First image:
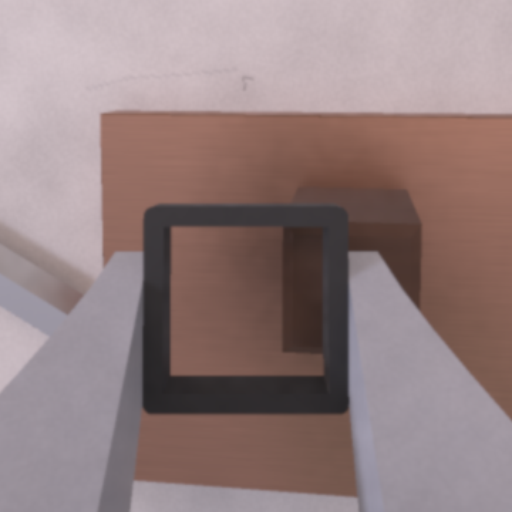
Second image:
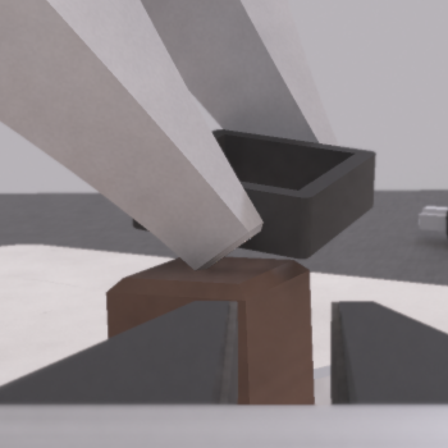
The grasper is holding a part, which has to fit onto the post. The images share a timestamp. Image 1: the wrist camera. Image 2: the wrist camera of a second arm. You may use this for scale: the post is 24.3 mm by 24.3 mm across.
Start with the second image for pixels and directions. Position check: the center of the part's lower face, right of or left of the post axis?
right

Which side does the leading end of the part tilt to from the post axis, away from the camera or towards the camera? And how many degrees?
away, 10°

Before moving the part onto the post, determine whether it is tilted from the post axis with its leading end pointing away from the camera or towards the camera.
away

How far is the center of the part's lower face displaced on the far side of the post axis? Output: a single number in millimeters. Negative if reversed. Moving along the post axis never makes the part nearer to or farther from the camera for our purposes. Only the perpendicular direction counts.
15.5

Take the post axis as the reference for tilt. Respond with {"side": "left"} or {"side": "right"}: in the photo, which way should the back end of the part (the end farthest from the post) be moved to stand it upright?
{"side": "left"}

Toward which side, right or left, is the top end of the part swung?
right

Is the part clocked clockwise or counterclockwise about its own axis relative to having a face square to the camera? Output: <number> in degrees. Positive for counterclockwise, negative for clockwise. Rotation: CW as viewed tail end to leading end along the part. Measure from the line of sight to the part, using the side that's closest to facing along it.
-24
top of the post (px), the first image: (350, 293)
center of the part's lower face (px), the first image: (246, 298)
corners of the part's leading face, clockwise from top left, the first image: (152, 203), (341, 203), (342, 394), (151, 394)
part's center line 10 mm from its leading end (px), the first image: (245, 309)
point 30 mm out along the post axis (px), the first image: (349, 362)
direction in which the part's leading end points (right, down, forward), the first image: [0.00, 0.04, 1.00]
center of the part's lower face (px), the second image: (257, 217)
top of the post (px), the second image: (210, 268)
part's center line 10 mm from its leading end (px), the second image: (258, 161)
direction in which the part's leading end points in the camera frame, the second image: [-0.03, 0.98, 0.21]
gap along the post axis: 5.7 mm
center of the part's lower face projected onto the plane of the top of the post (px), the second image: (258, 249)
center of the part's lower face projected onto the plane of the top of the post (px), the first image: (251, 287)
